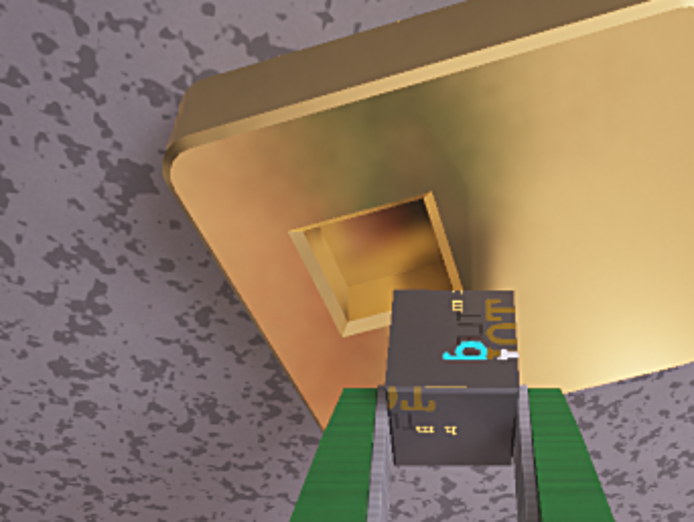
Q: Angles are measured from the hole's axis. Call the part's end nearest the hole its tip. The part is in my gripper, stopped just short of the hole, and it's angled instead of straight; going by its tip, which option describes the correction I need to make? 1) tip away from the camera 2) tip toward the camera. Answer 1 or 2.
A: 1
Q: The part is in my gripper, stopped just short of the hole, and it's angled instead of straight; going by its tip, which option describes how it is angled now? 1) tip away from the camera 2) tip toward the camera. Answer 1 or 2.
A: 2
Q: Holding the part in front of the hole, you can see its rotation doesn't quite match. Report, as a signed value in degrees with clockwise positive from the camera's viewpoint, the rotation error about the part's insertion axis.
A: +14 degrees
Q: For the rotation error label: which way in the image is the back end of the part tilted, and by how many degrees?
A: Left, 6°
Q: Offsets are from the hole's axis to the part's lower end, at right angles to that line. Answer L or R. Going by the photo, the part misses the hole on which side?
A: R
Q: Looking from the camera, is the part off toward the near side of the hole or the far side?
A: Far side
